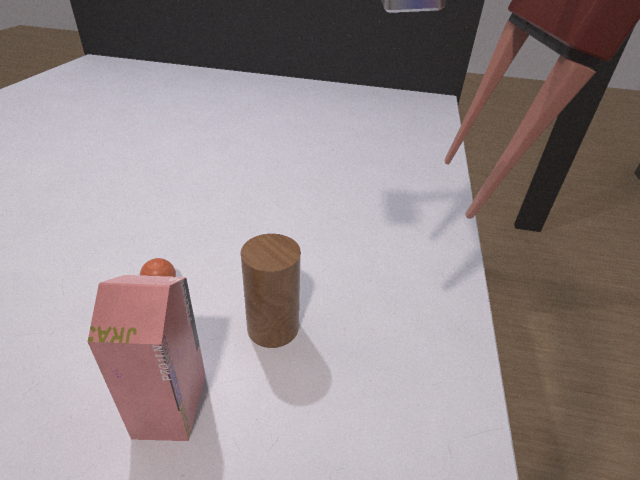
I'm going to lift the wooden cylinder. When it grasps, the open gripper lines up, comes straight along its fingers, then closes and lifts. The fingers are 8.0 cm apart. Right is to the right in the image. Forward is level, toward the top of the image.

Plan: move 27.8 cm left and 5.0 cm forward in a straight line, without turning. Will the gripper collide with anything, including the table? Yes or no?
No
